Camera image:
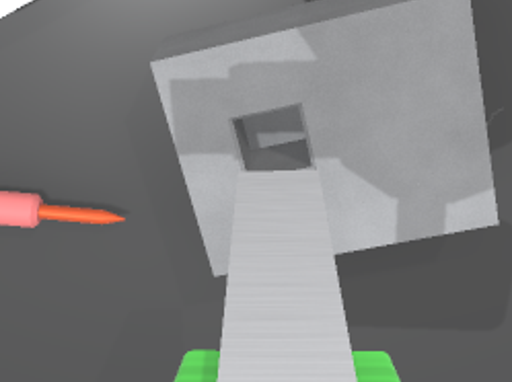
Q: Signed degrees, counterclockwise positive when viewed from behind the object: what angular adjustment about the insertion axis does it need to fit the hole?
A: +11
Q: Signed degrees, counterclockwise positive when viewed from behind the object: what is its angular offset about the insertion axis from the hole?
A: -11
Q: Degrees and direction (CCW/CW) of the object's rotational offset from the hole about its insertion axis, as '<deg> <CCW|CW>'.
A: 11 CW
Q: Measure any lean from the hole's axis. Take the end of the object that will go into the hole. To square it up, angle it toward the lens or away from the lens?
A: Toward the lens
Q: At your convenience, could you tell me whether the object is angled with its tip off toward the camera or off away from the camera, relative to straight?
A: Away
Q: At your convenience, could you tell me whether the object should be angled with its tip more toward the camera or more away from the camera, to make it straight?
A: Toward
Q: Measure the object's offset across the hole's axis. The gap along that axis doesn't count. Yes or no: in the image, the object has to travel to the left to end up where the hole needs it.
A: Yes
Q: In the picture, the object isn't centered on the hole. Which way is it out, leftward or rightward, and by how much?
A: Rightward, 1.6 mm
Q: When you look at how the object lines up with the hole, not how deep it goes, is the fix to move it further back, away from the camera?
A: Yes
